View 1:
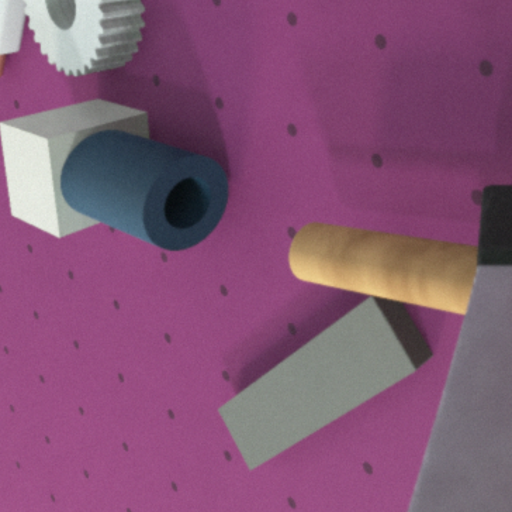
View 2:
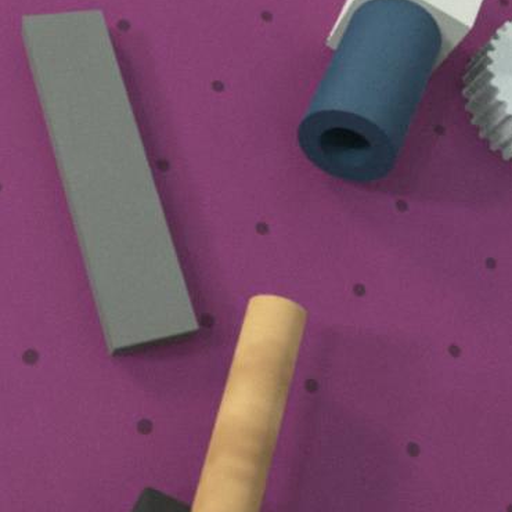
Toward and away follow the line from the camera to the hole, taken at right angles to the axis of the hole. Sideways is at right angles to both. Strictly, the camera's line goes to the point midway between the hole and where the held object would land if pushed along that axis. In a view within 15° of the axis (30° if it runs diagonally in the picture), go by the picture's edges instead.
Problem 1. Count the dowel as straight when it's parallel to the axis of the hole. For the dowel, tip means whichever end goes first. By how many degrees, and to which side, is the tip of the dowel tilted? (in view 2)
8.2° to the left

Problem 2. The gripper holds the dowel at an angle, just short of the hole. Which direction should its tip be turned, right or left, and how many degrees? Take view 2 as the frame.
Right, 8.2 degrees

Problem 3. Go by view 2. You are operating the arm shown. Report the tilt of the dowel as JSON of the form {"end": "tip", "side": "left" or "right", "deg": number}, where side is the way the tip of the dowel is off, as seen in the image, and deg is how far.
{"end": "tip", "side": "left", "deg": 8.2}

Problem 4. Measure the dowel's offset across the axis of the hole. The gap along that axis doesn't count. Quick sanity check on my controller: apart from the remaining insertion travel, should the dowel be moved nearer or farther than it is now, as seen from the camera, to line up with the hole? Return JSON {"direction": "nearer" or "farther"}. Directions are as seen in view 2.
{"direction": "farther"}
